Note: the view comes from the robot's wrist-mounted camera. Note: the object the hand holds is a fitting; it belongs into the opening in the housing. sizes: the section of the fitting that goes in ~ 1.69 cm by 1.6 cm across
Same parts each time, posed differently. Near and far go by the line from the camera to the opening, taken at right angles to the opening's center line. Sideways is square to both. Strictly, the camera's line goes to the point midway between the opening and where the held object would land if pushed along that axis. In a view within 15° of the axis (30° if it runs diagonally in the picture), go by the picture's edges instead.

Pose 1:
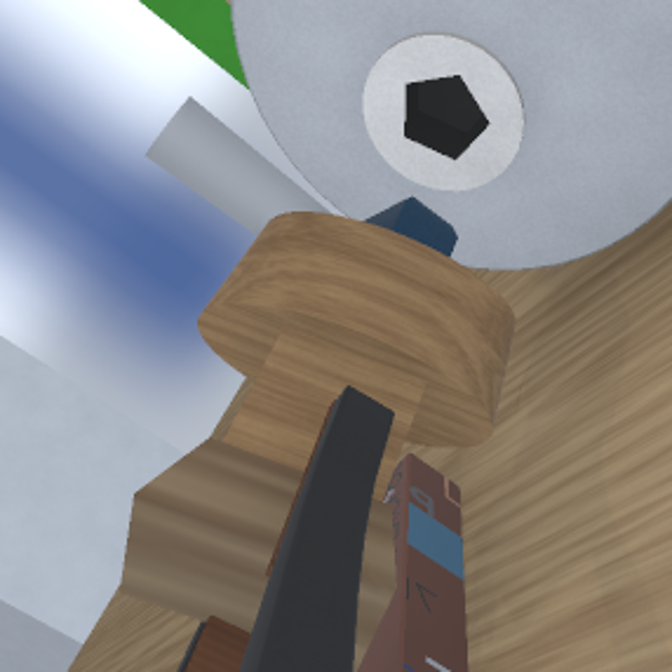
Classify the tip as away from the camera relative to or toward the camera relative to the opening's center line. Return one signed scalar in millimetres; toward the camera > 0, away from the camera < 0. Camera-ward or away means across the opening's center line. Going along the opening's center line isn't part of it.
-1.2
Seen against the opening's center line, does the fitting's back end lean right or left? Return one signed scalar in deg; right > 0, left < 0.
-1
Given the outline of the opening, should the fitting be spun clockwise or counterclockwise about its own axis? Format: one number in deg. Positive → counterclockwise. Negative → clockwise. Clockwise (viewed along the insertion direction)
-20
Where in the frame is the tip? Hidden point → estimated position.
[414, 231]
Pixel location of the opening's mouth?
[443, 116]

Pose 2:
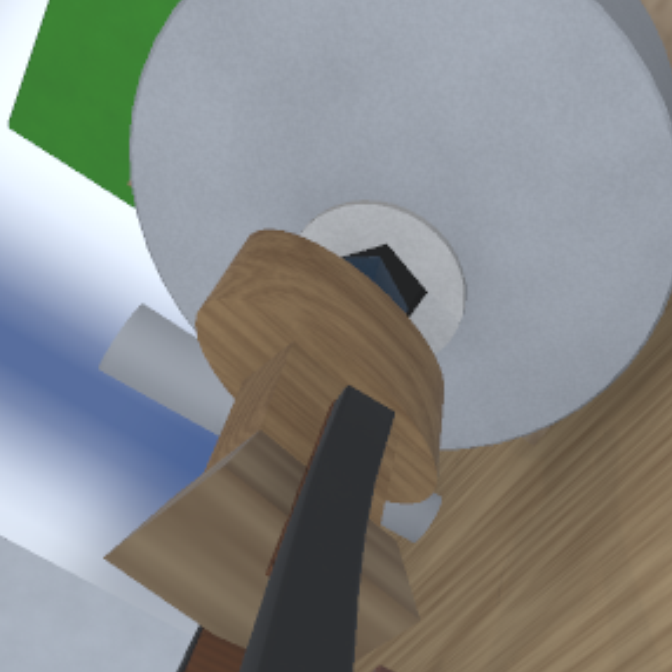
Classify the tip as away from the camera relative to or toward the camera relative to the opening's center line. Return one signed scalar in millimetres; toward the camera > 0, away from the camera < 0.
0.0
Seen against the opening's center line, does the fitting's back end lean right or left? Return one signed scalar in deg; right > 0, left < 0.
6
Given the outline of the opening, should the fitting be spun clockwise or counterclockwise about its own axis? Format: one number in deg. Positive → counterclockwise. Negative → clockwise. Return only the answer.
15
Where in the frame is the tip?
[360, 286]
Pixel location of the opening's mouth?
[375, 290]

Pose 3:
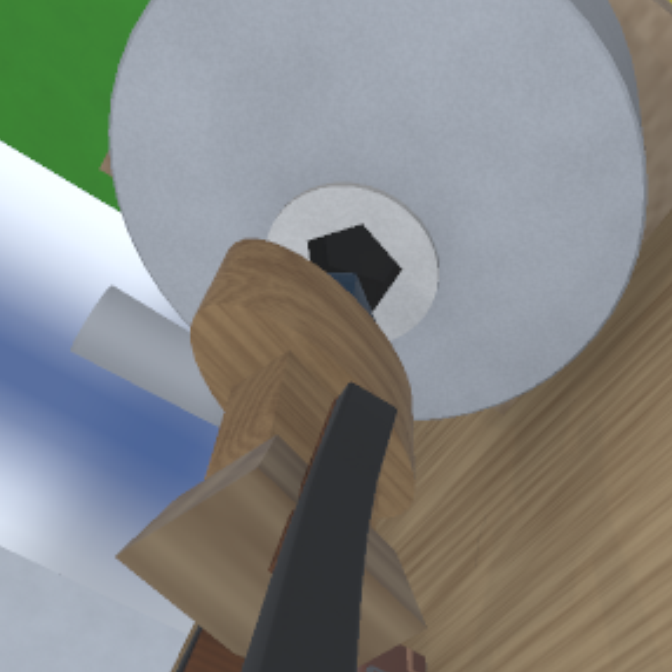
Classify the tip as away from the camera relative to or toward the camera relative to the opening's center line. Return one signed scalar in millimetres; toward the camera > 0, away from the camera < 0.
-1.9
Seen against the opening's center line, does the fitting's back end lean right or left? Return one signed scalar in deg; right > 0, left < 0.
6
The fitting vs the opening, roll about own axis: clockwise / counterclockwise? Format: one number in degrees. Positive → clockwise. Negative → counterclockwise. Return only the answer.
21
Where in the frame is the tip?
[329, 301]
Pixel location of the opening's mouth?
[352, 269]

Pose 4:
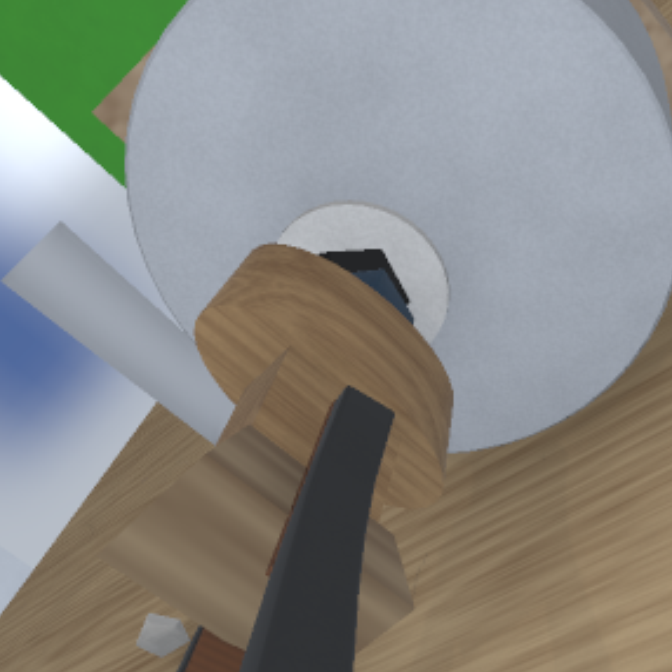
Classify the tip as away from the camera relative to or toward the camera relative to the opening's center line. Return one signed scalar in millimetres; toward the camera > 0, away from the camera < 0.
-0.8
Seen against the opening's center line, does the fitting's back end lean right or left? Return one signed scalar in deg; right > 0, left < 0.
0
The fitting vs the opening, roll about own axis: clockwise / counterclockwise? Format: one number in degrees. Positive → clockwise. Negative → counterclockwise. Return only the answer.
-3
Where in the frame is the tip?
[367, 300]
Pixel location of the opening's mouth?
[358, 290]

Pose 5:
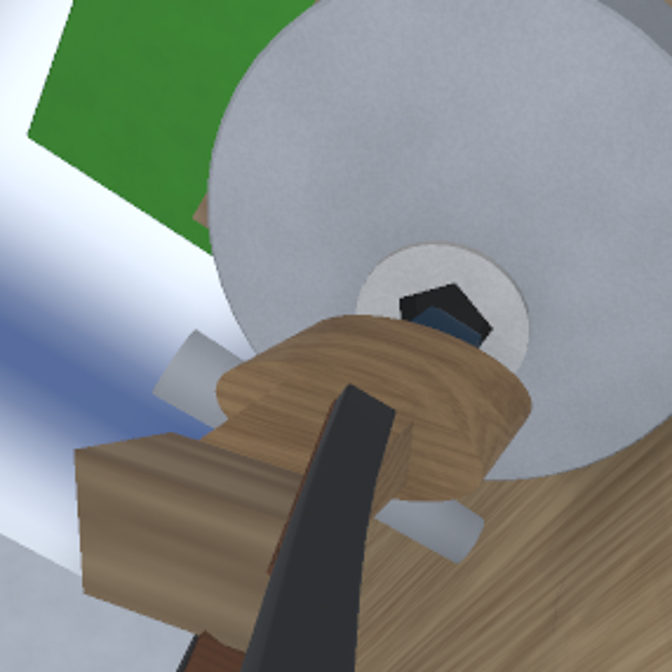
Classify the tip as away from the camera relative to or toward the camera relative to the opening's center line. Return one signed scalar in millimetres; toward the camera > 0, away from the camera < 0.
-1.0
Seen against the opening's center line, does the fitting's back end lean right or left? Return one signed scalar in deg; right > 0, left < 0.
-15
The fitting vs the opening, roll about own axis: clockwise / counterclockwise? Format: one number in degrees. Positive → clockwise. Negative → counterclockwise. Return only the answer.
-27
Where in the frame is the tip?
[448, 347]
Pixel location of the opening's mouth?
[442, 327]

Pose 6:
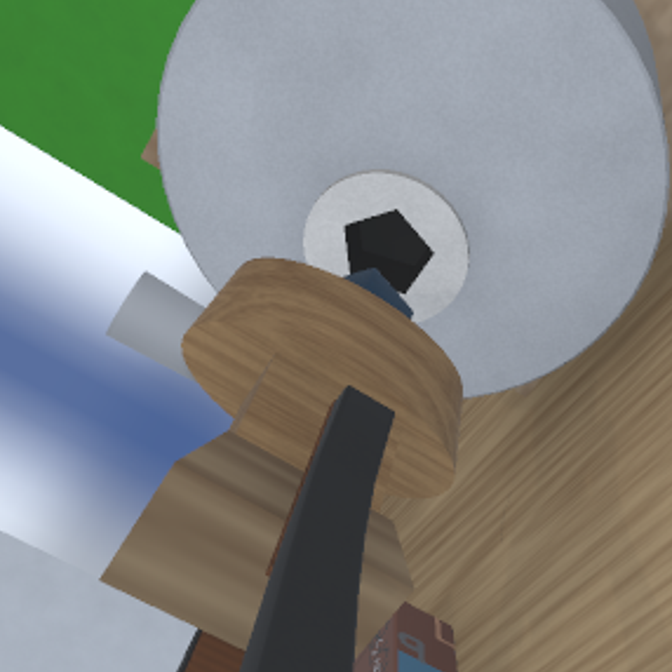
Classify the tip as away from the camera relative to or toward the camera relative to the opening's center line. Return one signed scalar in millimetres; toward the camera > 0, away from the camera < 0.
0.0
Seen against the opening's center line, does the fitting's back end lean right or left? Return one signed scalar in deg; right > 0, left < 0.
0
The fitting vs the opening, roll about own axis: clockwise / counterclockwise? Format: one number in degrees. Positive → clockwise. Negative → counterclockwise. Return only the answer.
0
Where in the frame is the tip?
[366, 302]
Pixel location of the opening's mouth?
[386, 252]

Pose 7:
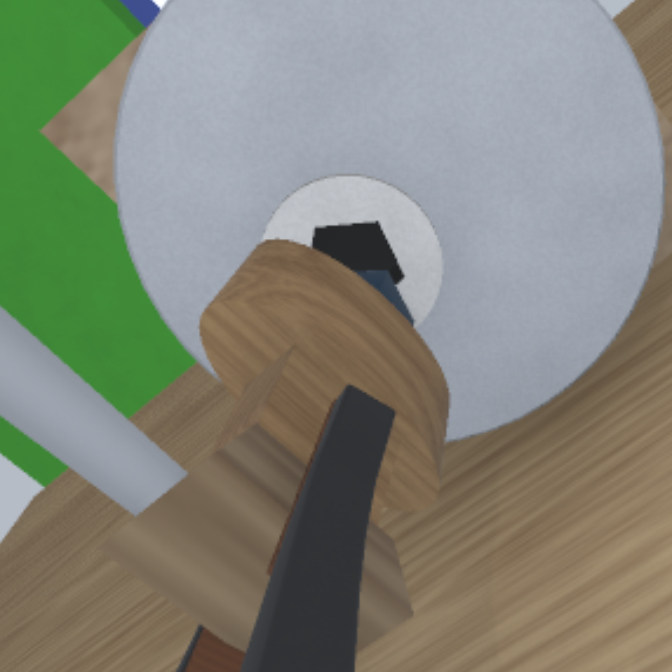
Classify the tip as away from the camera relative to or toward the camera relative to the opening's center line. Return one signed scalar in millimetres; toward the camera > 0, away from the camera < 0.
-5.1
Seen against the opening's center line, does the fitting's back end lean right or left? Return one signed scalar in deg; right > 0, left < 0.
-9
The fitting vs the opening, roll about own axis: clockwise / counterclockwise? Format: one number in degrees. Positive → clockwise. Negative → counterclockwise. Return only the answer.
-1
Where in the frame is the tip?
[368, 300]
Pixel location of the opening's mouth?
[352, 266]

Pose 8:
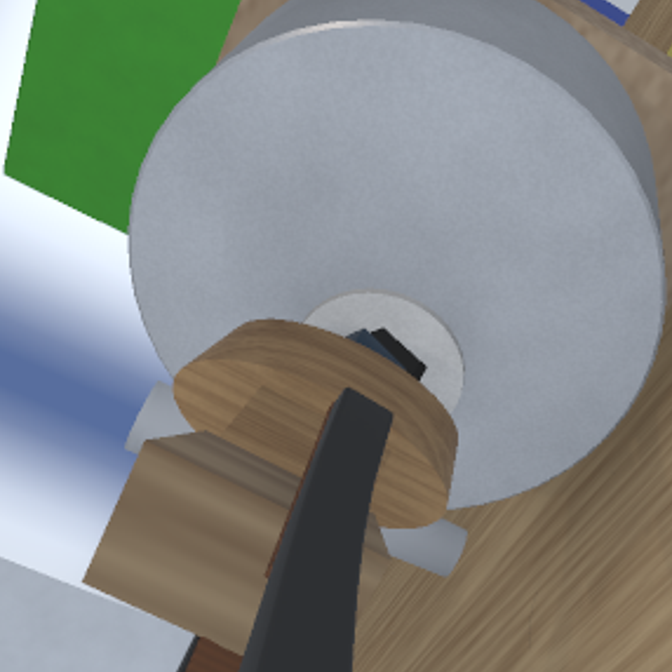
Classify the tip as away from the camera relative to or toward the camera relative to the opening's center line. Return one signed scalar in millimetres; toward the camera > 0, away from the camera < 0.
0.5
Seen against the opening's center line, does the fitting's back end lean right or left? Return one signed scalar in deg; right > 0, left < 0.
-4
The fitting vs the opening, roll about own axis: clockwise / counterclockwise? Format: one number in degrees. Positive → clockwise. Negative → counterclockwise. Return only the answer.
-1
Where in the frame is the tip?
[362, 367]
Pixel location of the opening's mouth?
[377, 371]
